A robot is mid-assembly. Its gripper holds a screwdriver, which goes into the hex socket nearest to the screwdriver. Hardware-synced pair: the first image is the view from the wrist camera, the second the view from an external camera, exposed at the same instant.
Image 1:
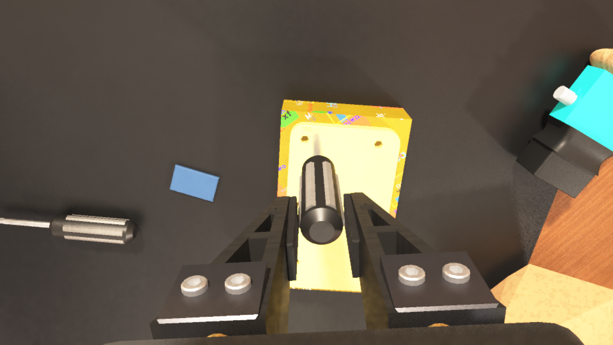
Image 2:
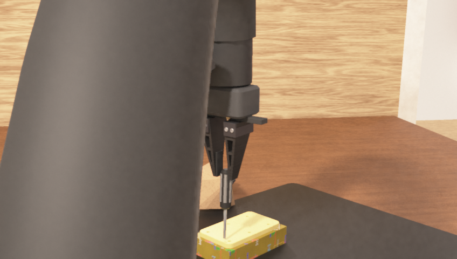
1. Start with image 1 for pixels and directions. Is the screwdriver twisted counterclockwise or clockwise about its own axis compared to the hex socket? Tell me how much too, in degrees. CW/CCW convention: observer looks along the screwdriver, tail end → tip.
Unclear from this view: probably between 27.0 degrees clockwise and 6.0 degrees counterclockwise. I'd look again from closer, or from another side.
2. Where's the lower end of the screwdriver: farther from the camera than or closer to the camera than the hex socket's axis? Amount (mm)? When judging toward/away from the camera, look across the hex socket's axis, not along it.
closer, 3 mm
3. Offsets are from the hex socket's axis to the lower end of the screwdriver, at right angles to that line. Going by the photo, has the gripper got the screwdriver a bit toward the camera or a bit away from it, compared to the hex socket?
A bit toward the camera, 3 mm.
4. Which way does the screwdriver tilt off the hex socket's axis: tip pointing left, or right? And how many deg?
left, 0.2 degrees
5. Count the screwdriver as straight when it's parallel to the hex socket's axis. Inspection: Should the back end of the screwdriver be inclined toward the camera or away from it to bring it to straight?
The back end should be inclined 2.0° toward the camera.
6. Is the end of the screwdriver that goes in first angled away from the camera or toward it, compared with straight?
toward
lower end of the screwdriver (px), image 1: (316,136)
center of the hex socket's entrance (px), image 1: (304,139)
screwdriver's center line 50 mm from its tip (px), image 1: (318,178)
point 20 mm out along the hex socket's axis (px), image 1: (304,153)
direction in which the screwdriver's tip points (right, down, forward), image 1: [-0.01, -0.42, 0.91]
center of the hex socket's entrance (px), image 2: (229,241)
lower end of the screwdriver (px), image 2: (224,238)
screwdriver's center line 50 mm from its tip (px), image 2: (225,200)
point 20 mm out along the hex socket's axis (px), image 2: (229,226)
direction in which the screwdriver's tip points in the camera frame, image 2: [-0.03, 0.98, 0.19]
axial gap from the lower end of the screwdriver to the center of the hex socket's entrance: 3 mm
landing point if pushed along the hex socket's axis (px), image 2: (224,240)
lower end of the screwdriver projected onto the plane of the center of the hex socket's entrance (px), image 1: (316,135)
